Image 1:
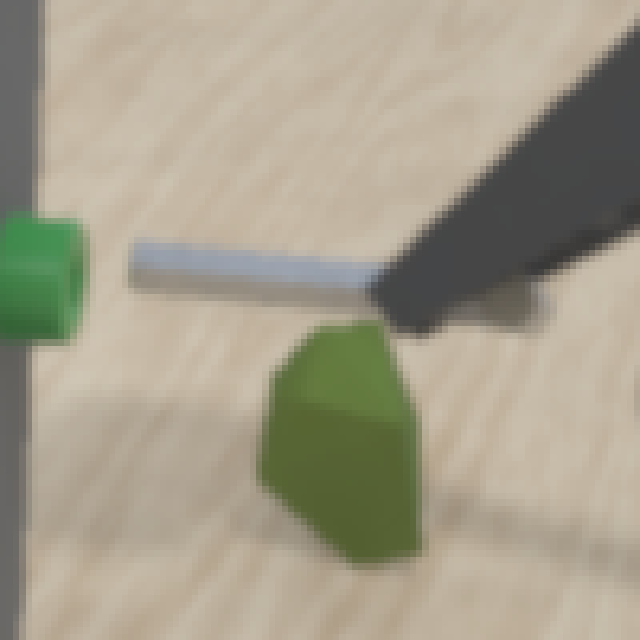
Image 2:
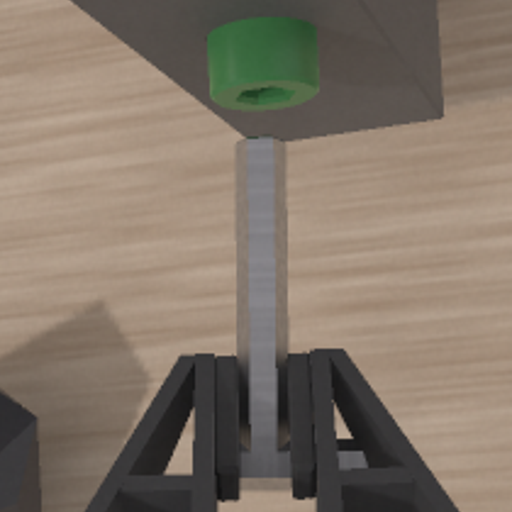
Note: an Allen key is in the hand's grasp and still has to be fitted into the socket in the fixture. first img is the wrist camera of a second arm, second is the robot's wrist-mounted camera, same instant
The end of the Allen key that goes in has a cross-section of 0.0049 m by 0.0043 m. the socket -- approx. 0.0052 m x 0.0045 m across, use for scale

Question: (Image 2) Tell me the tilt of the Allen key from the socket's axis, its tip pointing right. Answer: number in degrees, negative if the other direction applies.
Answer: 3
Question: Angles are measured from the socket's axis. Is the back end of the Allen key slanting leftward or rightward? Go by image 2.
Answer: It slants leftward.
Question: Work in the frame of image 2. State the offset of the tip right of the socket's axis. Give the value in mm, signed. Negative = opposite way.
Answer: -0.7
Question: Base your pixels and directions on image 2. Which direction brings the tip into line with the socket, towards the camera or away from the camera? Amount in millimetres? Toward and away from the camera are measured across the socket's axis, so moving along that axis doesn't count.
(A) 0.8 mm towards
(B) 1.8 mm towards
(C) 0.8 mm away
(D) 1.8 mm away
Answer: D
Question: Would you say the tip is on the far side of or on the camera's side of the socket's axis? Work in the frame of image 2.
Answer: camera's side
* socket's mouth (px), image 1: (77, 283)
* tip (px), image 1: (134, 266)
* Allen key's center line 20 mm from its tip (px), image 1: (373, 289)
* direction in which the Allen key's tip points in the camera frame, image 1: [-0.95, -0.13, 0.30]
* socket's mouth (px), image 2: (265, 96)
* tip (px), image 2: (260, 140)
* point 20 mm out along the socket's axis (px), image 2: (277, 300)
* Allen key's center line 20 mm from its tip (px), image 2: (262, 348)
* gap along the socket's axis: 4.8 mm
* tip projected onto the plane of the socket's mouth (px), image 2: (257, 91)
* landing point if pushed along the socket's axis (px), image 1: (77, 261)
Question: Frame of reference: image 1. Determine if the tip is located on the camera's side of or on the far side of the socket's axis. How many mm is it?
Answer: 0.7 mm to the camera's side
